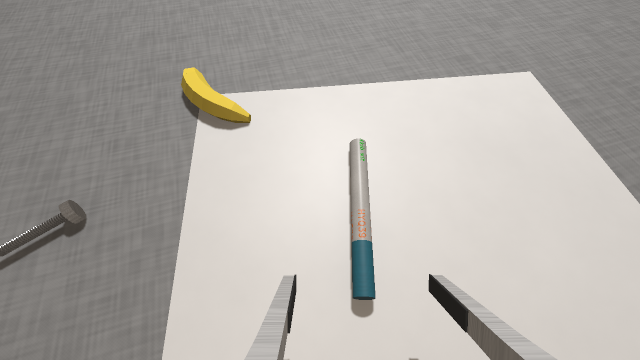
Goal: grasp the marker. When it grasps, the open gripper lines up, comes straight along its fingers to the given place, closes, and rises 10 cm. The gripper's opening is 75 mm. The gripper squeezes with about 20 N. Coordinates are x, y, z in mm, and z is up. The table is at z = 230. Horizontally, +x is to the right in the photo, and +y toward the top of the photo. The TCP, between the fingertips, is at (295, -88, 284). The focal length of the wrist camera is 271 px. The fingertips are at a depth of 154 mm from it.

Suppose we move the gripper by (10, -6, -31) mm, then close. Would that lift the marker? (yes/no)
no

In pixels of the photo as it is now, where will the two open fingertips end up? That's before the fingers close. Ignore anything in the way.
(314, 301) and (429, 301)

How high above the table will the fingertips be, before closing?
23 mm
